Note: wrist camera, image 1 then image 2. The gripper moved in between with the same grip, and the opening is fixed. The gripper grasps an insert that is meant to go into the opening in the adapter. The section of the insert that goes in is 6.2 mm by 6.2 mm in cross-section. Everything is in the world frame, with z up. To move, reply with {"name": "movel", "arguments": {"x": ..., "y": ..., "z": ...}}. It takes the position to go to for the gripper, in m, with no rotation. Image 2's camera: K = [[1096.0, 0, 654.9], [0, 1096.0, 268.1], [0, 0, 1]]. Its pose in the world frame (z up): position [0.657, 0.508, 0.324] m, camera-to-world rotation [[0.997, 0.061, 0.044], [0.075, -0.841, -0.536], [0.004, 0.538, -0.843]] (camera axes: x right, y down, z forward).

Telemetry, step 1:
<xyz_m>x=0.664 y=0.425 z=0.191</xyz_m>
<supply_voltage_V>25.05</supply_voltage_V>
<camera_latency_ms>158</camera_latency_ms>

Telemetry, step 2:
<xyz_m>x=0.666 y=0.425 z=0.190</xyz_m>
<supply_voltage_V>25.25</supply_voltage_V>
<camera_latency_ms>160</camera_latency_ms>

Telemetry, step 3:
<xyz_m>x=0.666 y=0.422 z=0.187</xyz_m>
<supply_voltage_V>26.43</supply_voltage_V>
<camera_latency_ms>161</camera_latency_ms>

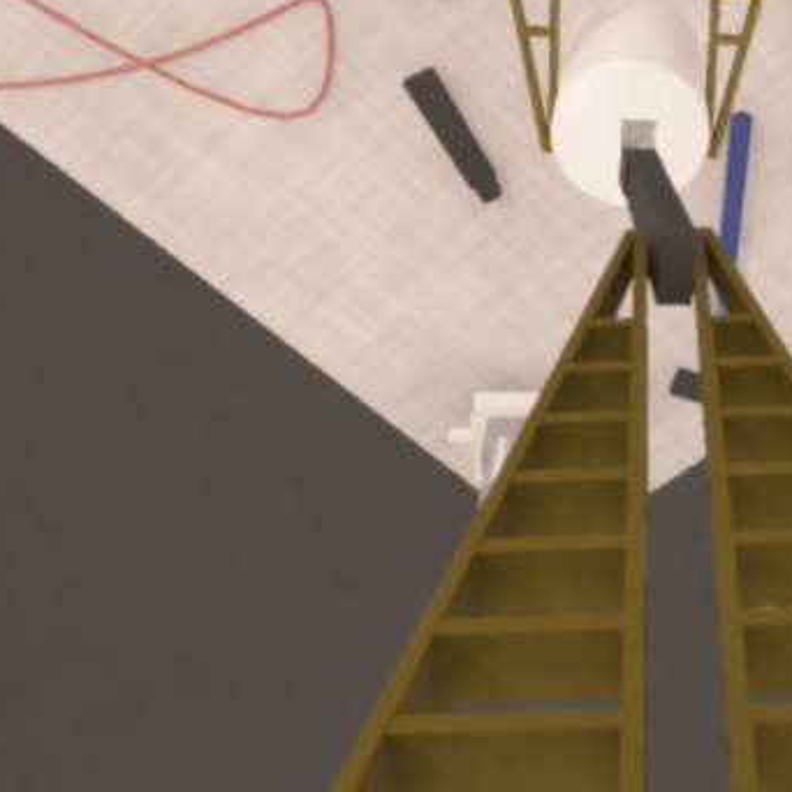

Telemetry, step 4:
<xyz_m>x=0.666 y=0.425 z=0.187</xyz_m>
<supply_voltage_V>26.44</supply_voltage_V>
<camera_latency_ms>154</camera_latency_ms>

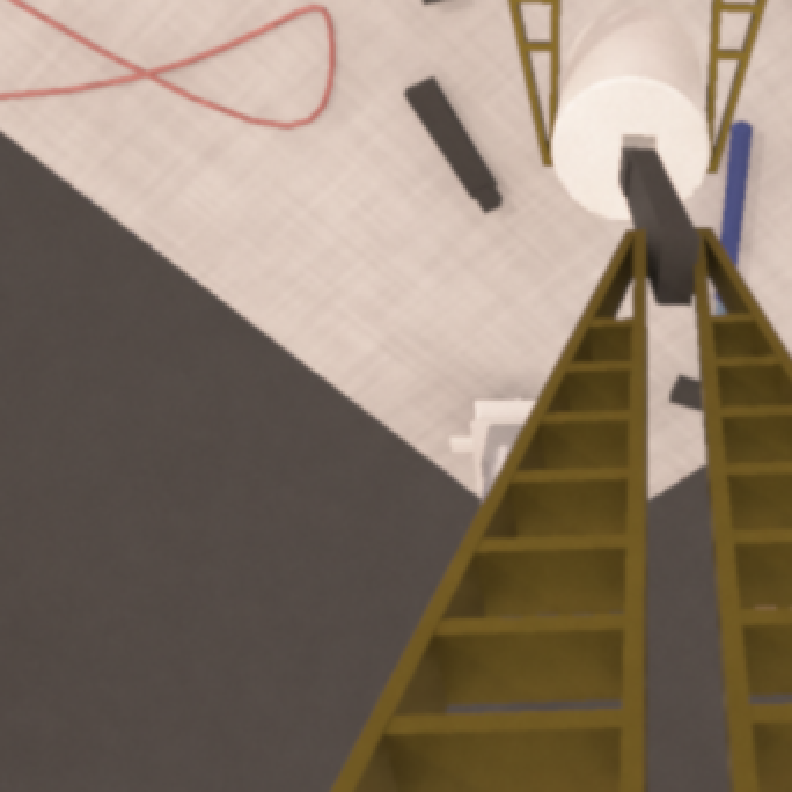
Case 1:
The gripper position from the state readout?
x=0.666 y=0.425 z=0.187
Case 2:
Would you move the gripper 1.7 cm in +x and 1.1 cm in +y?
{"name": "movel", "arguments": {"x": 0.683, "y": 0.436, "z": 0.187}}
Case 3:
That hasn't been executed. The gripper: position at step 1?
x=0.664 y=0.425 z=0.191
